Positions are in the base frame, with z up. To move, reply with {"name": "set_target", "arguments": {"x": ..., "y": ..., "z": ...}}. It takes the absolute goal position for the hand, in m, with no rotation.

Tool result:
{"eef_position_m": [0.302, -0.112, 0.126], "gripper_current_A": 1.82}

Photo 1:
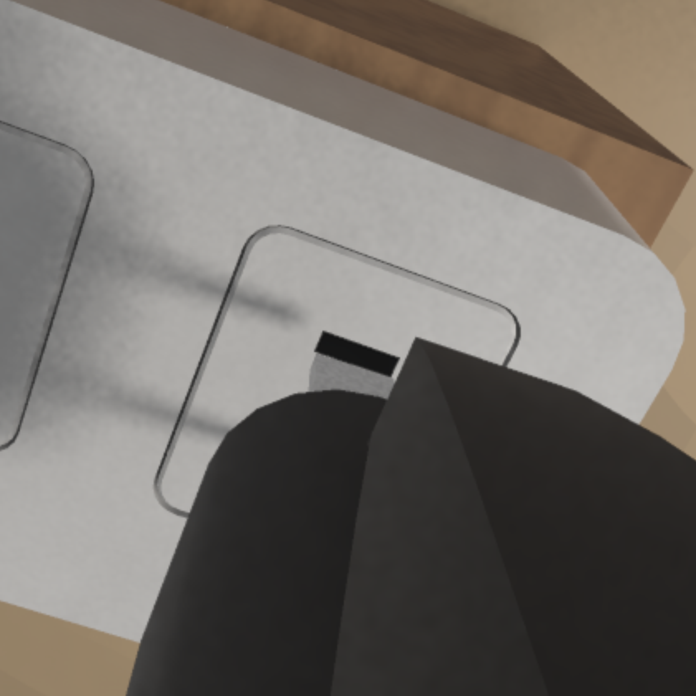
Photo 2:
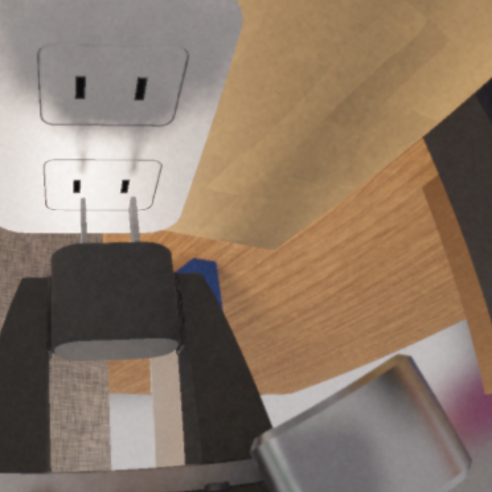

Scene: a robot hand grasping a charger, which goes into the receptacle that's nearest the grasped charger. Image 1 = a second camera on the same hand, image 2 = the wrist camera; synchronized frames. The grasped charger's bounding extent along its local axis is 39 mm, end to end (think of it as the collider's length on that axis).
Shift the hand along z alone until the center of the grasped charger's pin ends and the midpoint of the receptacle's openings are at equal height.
{"name": "set_target", "arguments": {"x": 0.302, "y": -0.112, "z": 0.120}}
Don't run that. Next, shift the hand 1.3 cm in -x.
{"name": "set_target", "arguments": {"x": 0.289, "y": -0.112, "z": 0.126}}
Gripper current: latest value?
1.82 A
